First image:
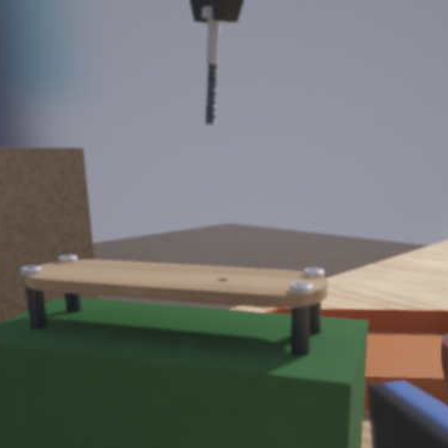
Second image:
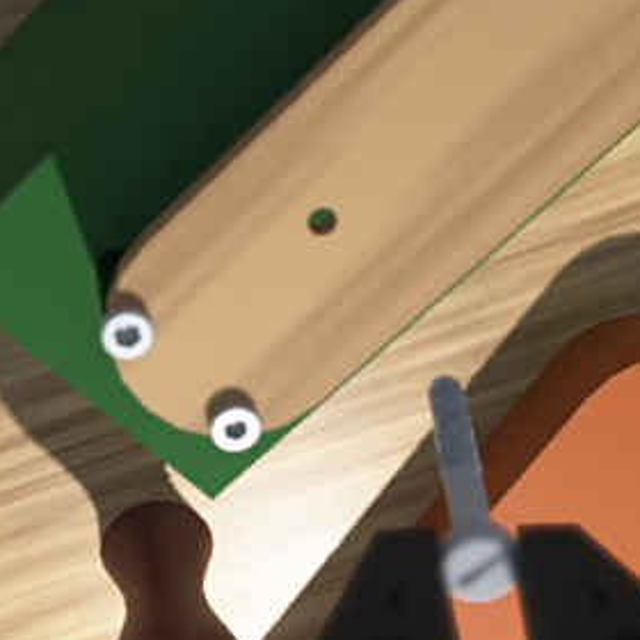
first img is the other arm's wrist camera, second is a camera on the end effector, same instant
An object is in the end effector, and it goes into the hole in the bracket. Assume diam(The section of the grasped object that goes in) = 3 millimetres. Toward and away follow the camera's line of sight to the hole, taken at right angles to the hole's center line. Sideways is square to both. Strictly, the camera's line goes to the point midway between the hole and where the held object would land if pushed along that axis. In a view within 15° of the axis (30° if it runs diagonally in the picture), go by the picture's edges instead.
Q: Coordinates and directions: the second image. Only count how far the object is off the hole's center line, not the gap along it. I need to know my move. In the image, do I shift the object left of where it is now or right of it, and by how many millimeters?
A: Left of it, 2.9 mm
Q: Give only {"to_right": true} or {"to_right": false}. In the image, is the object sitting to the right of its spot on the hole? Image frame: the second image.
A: {"to_right": true}
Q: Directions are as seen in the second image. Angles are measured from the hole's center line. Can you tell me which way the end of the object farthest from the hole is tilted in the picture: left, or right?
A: Left
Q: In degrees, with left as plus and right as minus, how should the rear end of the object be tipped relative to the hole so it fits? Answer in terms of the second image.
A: -8°
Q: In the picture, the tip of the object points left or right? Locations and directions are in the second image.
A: right
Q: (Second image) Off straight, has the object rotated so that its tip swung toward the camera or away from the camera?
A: Away from the camera
